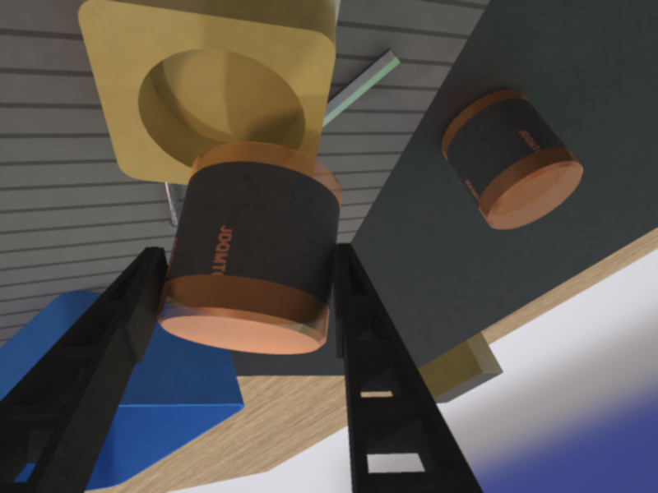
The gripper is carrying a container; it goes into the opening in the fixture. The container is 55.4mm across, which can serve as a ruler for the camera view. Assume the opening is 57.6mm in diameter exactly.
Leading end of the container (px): (268, 181)
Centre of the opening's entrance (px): (223, 121)
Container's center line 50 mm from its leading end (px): (246, 311)
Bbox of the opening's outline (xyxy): [138, 48, 305, 177]
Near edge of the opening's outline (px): (229, 51)
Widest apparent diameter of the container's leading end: 140 px
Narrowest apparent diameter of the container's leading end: 67 px
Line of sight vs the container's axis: 61°
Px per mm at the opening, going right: 2.9
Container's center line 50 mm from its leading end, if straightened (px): (255, 300)
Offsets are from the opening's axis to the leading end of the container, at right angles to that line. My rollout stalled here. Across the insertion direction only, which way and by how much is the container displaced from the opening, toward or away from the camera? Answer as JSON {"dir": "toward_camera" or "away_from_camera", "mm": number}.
{"dir": "away_from_camera", "mm": 16.3}
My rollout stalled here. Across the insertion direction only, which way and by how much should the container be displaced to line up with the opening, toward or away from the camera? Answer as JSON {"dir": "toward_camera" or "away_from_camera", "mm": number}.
{"dir": "toward_camera", "mm": 16.3}
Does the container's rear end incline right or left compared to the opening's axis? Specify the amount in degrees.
Left, 2°
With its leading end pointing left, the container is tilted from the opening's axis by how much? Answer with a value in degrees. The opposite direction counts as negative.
-2
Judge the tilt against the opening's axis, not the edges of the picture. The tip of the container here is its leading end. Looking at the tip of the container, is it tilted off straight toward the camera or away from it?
Toward
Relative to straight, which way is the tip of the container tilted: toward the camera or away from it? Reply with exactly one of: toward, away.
toward
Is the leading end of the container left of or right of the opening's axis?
Right
